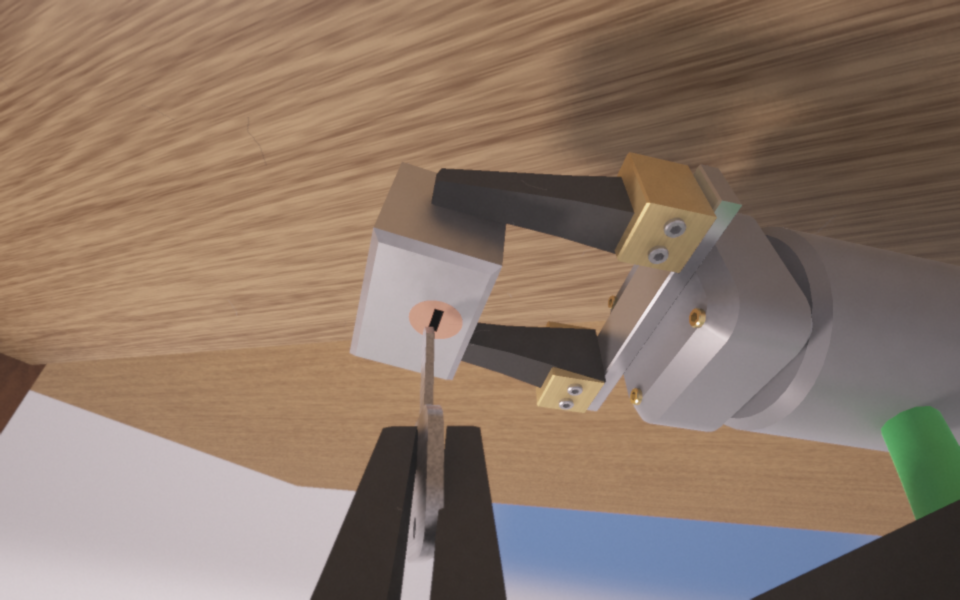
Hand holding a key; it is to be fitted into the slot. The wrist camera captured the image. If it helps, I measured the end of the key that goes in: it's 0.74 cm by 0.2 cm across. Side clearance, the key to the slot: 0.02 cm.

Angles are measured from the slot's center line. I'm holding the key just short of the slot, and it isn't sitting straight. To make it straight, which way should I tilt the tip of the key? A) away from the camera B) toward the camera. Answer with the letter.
A
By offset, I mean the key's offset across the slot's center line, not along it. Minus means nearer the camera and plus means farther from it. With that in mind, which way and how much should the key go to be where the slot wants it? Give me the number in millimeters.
+1.4 mm
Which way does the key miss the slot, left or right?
left
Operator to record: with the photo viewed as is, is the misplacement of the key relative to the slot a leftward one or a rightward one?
Leftward
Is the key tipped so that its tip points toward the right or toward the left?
Its tip points toward the left.
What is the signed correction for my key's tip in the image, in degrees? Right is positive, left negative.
10°
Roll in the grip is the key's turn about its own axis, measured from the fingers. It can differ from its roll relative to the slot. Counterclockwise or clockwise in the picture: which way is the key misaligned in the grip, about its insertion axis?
clockwise
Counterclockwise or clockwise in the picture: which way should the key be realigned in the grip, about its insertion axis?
counterclockwise
